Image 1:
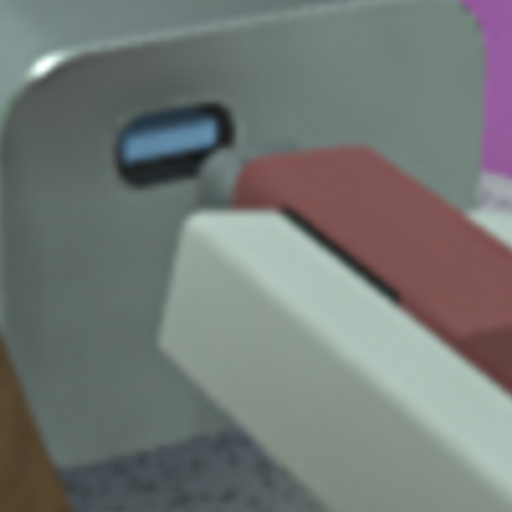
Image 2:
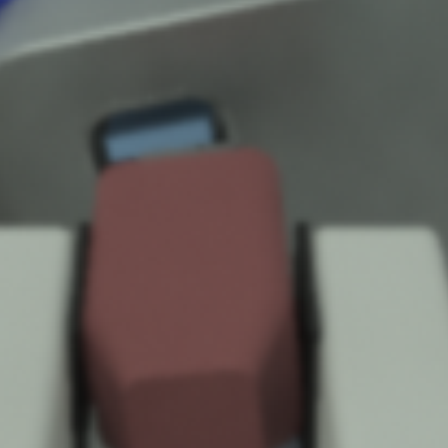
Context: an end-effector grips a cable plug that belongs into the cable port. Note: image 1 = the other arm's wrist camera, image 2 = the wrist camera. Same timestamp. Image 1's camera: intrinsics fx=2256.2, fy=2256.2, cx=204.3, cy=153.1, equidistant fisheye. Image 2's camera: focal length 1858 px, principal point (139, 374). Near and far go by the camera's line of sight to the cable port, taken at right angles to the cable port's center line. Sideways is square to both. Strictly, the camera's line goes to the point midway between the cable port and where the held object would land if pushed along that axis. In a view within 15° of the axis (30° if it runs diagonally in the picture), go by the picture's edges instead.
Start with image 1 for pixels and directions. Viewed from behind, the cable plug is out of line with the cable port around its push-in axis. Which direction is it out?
Clockwise

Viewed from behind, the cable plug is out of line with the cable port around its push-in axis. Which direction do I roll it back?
Counterclockwise

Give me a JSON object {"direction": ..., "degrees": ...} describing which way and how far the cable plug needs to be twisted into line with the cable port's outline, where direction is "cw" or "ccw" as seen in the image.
{"direction": "ccw", "degrees": 5}

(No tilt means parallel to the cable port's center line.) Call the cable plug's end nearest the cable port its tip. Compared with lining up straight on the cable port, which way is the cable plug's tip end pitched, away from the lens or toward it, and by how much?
Toward the lens, 2°

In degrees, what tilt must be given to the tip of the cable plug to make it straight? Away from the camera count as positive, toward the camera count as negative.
+2°

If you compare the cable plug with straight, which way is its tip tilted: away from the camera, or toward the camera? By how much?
Toward the camera, 2 degrees

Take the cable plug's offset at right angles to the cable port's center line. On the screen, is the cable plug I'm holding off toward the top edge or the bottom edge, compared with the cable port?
top

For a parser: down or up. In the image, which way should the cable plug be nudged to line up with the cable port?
down

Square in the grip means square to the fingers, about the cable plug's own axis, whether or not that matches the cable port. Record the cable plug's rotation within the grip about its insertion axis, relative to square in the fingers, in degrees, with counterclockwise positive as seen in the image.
+7°

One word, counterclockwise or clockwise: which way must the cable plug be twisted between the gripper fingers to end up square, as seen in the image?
clockwise

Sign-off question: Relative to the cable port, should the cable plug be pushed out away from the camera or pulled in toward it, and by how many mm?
In toward the camera, 2.7 mm

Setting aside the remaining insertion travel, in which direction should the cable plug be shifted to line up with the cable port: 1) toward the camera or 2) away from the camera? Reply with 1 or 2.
1
